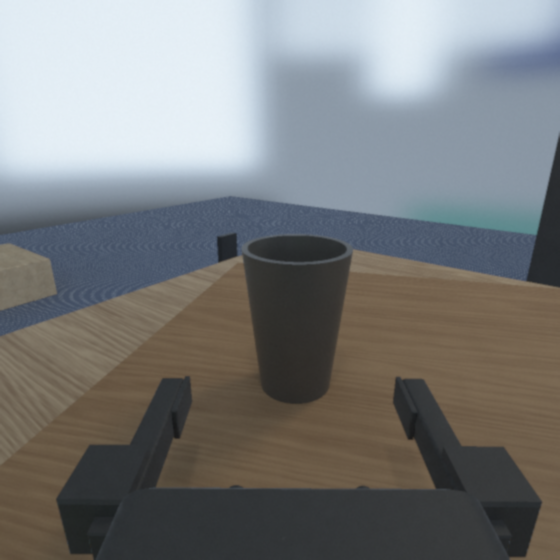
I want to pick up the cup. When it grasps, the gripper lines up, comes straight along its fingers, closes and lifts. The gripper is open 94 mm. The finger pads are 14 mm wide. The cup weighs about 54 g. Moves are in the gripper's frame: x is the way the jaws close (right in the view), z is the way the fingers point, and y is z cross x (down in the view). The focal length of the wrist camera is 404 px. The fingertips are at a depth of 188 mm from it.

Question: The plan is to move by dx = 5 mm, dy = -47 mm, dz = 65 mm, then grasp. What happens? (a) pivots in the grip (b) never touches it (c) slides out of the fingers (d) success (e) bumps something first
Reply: d
